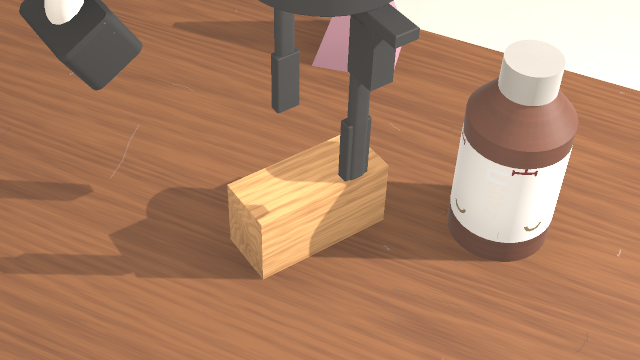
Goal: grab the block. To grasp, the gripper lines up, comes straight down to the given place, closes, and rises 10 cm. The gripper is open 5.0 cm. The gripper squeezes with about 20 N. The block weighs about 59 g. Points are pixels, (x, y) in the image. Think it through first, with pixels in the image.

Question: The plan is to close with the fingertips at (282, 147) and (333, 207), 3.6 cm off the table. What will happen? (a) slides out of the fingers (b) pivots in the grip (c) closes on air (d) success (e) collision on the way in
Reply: Way in: clear.
The fingers overlap it by 0.5 cm from their tips.
Width at the pads: 3.2 cm
Once gripped, the pads press on it head-on.
Weight: about 59 g
Center of mass: (308, 203), 0.1 cm horizontally from the middle of where it's gripped
The pads can hold that.
Answer: d
